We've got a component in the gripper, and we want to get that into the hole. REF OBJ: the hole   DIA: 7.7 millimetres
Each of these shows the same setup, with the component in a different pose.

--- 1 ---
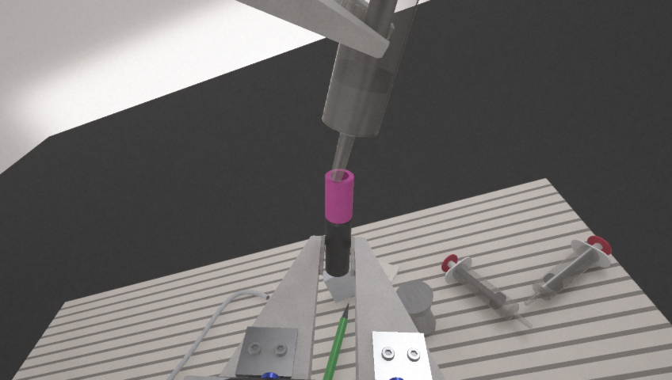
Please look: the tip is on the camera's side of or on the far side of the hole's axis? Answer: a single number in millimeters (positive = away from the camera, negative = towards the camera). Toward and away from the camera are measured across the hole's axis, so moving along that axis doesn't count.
-5

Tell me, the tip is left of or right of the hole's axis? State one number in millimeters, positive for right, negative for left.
-1

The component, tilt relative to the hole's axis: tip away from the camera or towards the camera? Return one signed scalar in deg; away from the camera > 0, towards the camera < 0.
-6

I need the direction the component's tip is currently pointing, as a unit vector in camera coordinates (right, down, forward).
[-0.23, 0.86, 0.46]

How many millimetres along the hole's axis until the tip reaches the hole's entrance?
2 mm

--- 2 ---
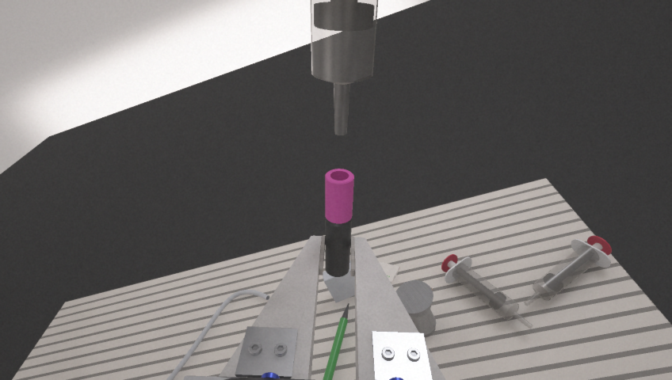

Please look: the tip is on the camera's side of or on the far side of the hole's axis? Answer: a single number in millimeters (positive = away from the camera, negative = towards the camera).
0

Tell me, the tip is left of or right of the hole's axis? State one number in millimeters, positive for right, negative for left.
0

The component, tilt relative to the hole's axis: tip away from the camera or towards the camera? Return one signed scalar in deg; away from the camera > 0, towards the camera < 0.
0

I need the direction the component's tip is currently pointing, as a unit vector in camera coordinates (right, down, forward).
[-0.02, 0.83, 0.55]

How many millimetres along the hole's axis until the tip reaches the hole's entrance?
19 mm

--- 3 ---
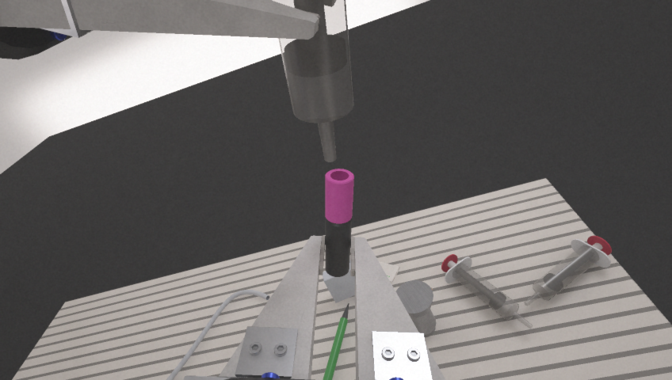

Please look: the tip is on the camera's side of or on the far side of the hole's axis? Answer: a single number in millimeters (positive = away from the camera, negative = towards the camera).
-3

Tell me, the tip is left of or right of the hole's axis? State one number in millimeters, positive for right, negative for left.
-4

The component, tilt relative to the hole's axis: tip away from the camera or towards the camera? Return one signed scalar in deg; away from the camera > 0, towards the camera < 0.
+8

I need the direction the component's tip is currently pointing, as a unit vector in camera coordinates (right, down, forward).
[0.10, 0.74, 0.66]

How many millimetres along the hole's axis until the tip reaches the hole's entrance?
9 mm

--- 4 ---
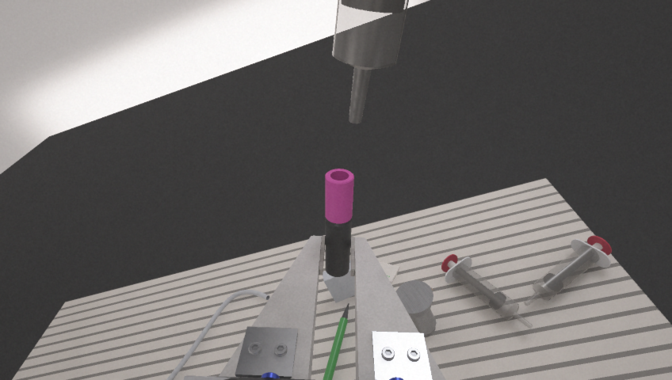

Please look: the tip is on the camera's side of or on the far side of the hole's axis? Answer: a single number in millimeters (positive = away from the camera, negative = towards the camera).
-3

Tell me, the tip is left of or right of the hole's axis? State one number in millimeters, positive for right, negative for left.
+5

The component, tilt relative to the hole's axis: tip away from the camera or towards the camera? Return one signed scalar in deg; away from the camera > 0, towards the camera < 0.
+1

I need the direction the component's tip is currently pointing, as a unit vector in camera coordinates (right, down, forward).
[-0.11, 0.82, 0.57]

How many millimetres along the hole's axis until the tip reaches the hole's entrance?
25 mm

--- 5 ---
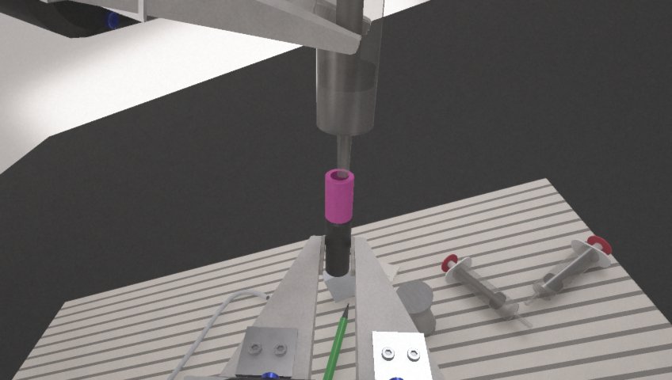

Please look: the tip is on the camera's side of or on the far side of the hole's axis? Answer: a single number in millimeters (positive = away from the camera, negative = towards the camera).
-1

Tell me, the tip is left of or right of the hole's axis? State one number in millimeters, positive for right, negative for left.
+1

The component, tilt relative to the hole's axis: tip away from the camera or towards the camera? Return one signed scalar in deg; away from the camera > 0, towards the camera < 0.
+1

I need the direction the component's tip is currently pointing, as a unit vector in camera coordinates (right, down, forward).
[-0.02, 0.83, 0.56]

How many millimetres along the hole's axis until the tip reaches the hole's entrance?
1 mm

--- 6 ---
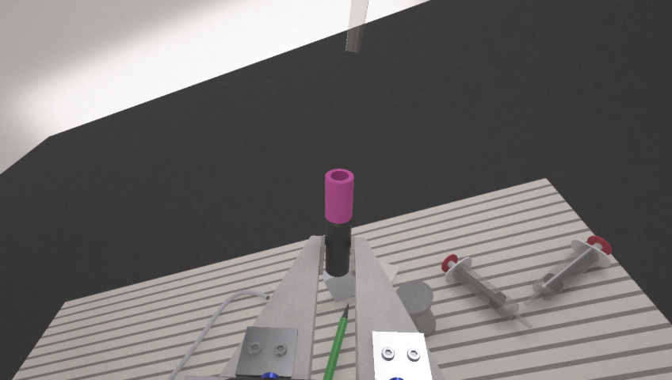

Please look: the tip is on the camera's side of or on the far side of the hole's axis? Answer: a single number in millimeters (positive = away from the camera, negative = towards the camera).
-1

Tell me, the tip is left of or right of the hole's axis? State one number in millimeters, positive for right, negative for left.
+3

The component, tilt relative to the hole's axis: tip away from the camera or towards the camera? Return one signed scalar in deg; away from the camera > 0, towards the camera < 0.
-14

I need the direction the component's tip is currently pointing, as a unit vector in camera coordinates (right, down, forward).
[-0.14, 0.93, 0.33]

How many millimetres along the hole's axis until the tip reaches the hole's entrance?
49 mm

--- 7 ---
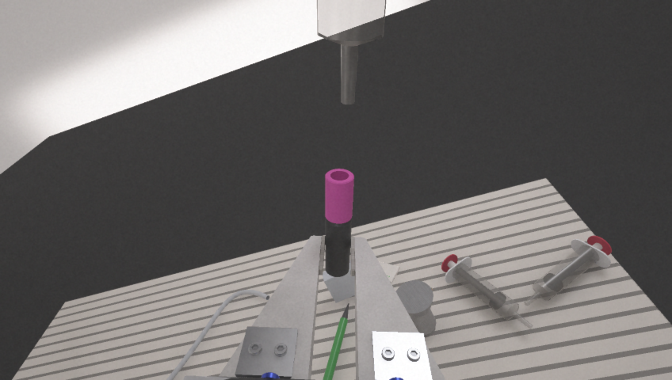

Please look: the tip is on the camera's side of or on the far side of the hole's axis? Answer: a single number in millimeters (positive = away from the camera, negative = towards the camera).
-3

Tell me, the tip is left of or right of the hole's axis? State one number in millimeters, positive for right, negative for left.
+2

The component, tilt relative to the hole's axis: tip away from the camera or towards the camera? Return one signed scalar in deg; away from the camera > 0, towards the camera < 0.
0

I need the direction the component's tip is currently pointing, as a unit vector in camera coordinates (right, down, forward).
[-0.02, 0.83, 0.55]

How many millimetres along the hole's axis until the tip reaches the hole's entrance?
32 mm

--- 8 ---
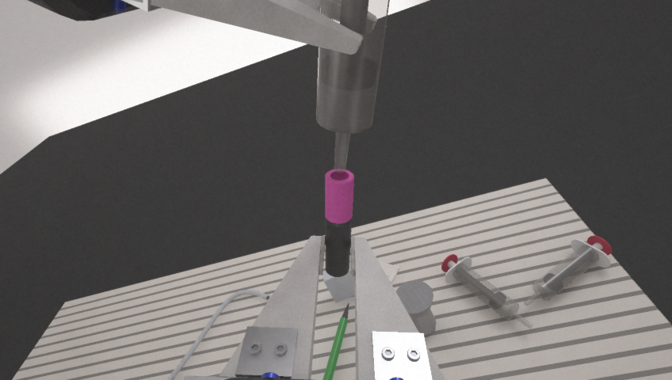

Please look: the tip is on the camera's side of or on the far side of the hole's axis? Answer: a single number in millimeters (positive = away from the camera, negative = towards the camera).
+2

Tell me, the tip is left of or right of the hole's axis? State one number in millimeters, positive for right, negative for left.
0

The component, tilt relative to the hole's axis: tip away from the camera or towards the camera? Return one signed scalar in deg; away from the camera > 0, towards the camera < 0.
+3

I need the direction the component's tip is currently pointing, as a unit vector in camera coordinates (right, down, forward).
[-0.07, 0.80, 0.60]

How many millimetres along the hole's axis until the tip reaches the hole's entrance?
2 mm
